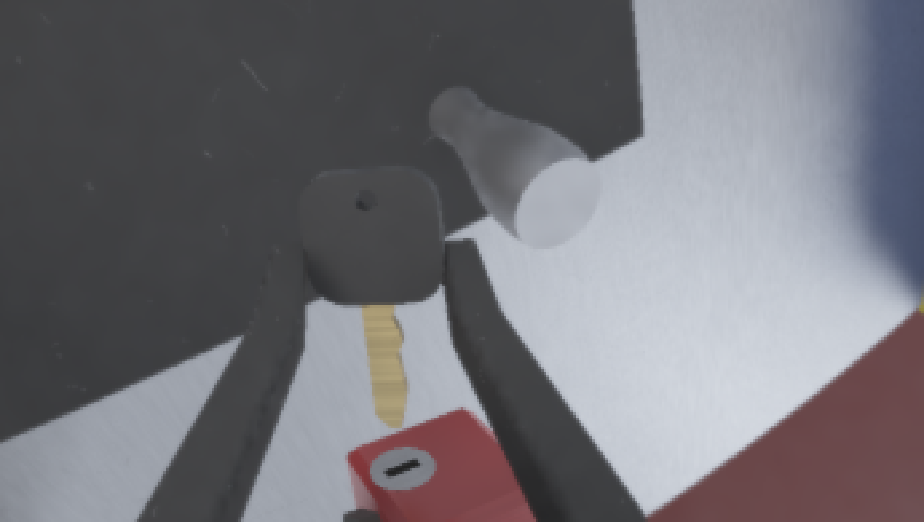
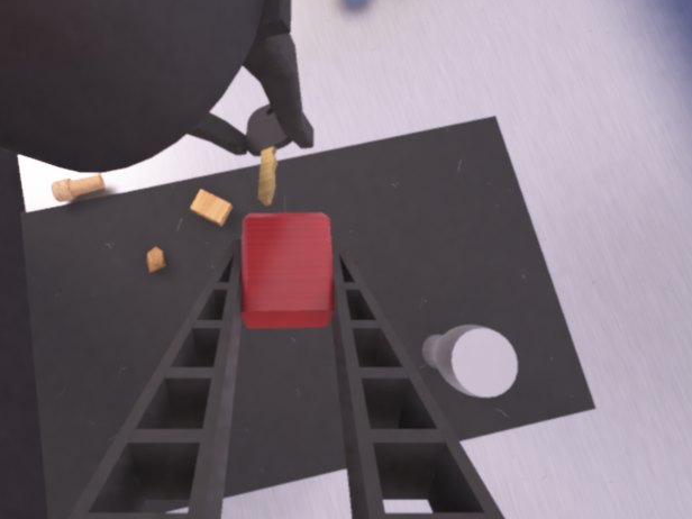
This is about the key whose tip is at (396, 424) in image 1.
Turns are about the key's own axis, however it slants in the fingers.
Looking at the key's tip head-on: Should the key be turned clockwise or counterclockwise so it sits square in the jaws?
clockwise

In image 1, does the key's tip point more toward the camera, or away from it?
away

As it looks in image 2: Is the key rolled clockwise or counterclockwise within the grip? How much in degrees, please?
13° counterclockwise

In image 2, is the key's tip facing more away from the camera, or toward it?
toward

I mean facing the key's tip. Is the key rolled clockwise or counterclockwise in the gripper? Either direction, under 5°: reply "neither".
counterclockwise
